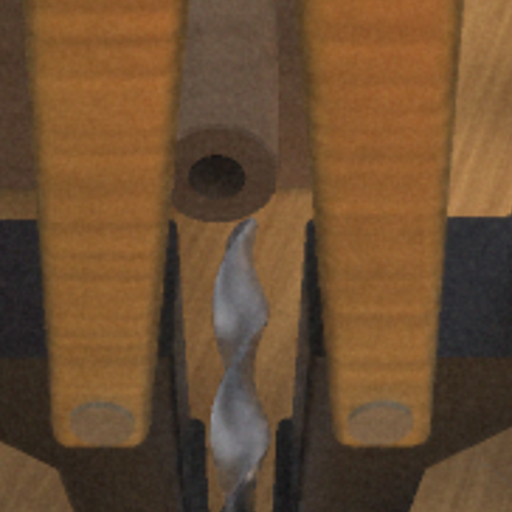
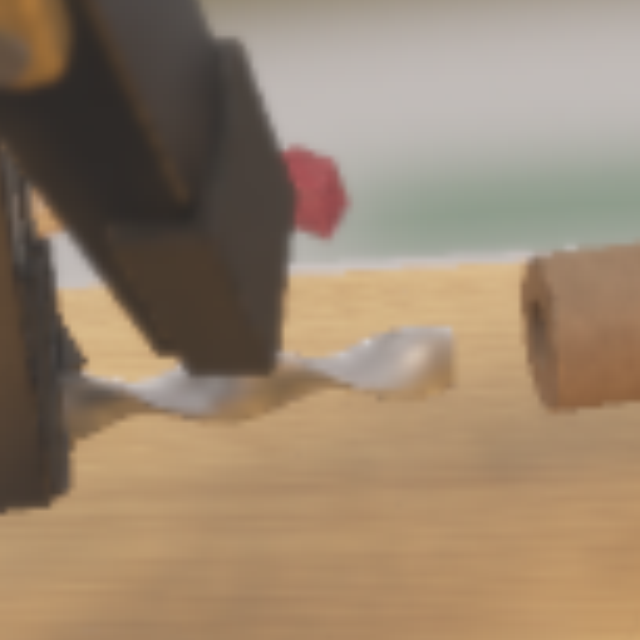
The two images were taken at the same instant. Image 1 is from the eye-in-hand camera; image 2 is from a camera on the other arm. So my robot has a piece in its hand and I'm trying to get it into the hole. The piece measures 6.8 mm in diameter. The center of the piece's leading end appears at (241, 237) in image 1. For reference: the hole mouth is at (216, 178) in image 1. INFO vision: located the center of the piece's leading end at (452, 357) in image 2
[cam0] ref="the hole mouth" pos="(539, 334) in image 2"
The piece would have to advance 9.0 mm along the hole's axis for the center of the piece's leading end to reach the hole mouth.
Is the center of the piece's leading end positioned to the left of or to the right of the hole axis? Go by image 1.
Right
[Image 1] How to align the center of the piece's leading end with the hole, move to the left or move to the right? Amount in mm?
Left, 3.0 mm
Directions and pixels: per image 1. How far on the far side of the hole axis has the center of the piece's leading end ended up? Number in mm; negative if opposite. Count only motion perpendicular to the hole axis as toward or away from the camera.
0.4
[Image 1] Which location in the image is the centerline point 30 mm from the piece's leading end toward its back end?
(240, 451)
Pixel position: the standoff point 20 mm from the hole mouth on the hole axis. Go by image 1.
(214, 308)
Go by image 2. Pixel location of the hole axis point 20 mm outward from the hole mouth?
(330, 360)
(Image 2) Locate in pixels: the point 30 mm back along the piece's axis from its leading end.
(129, 399)
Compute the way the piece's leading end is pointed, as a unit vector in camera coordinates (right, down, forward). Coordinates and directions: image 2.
[0.96, -0.13, 0.25]
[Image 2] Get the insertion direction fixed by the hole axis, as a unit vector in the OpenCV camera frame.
[0.96, -0.13, 0.25]
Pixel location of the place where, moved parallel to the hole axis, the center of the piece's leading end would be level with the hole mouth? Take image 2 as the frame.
(546, 345)
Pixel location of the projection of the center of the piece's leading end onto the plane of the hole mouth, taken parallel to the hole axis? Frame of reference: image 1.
(241, 180)
